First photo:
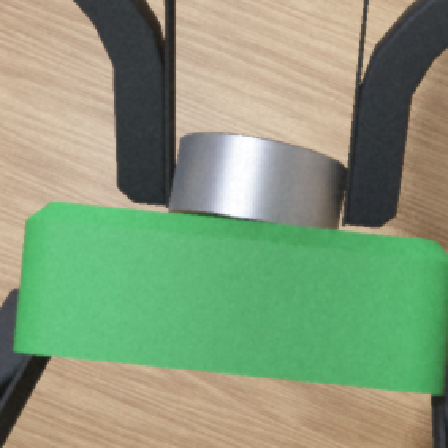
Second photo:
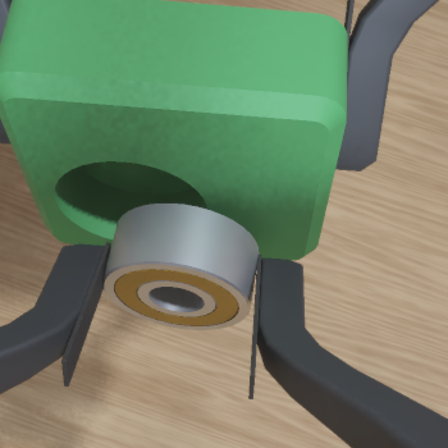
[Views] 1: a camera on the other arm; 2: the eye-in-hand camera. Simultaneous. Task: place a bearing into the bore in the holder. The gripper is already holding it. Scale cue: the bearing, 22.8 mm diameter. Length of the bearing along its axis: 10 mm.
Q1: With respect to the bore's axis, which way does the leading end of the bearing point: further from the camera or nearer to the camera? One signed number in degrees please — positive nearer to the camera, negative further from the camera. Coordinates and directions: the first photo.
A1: -0.5
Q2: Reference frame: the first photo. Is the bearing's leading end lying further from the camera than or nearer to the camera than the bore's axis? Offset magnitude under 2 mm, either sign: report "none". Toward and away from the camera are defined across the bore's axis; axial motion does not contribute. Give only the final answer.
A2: further
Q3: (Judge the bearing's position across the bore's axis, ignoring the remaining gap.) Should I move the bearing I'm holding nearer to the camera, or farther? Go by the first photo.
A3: I should move it nearer.
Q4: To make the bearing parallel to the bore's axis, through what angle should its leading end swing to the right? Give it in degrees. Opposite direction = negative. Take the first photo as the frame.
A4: +4.0
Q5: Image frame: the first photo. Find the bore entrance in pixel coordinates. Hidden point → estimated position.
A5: [312, 249]
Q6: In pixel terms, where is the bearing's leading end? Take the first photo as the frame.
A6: [252, 228]
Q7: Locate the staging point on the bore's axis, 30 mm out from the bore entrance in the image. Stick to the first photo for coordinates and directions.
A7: [336, 16]
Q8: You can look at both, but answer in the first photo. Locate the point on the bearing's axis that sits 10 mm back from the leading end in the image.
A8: [265, 154]
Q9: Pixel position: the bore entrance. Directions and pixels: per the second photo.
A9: [132, 206]
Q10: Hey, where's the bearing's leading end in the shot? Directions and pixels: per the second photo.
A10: [187, 243]
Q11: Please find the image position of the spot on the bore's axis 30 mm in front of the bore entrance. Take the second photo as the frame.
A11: [103, 393]
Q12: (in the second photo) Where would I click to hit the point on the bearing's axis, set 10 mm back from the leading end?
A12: [176, 299]
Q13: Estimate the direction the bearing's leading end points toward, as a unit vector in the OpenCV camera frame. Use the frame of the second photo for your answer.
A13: [0.12, -0.90, 0.43]
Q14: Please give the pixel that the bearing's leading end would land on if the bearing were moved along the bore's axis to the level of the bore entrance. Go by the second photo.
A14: [189, 229]
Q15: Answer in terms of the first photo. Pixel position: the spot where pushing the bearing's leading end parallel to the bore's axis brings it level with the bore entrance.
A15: [250, 247]
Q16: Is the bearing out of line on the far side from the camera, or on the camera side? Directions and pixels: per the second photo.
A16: On the far side from the camera, 4.3 mm.
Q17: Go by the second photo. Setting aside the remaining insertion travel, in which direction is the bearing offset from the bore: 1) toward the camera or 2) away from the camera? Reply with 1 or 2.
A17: 2
